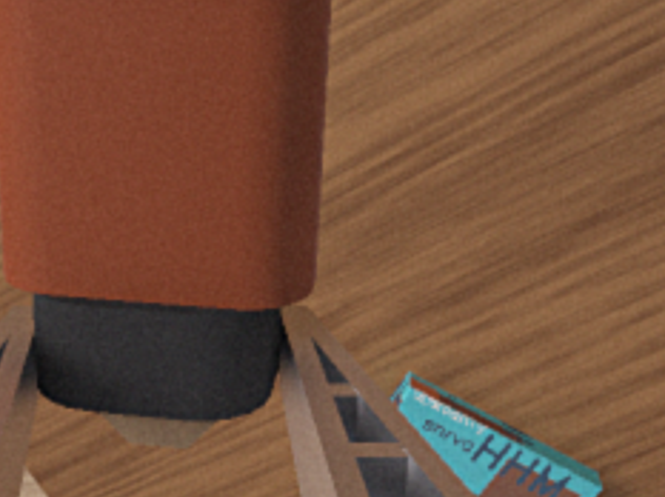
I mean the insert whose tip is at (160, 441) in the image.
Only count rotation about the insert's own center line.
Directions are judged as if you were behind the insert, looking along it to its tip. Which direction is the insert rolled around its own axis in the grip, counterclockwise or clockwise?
Clockwise
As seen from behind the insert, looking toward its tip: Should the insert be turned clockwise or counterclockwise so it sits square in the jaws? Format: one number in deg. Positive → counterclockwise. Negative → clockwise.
12
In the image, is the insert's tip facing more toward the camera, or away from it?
Away
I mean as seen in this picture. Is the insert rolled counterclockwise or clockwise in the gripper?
Clockwise
